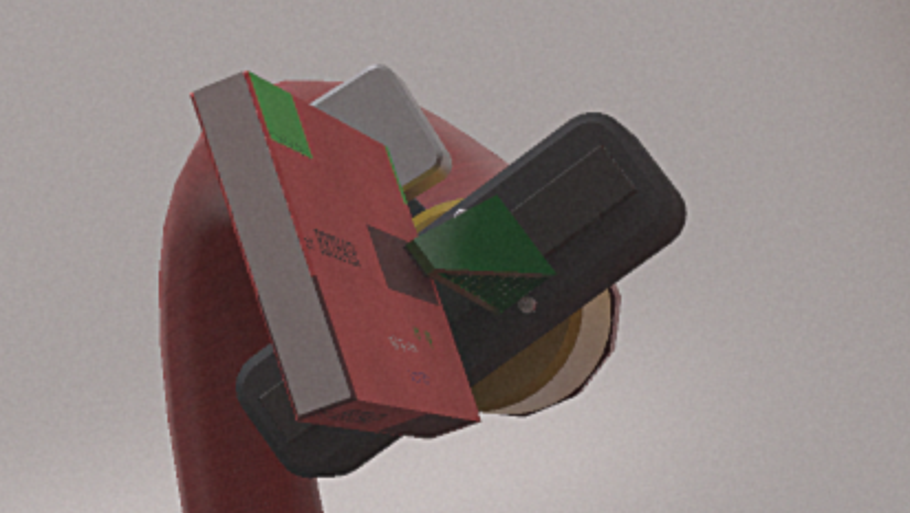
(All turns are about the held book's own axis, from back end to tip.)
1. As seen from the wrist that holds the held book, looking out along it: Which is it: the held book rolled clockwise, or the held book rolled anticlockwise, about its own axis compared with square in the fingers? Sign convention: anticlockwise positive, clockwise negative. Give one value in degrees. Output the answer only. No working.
17
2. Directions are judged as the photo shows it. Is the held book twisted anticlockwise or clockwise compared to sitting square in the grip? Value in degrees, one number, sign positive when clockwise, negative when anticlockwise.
17
